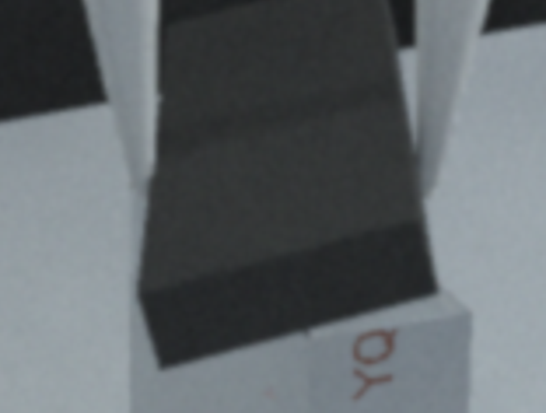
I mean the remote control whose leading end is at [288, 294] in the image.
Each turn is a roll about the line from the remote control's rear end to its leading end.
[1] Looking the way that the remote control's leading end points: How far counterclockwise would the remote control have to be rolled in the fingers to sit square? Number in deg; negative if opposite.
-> +16
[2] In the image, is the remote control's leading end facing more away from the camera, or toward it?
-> toward
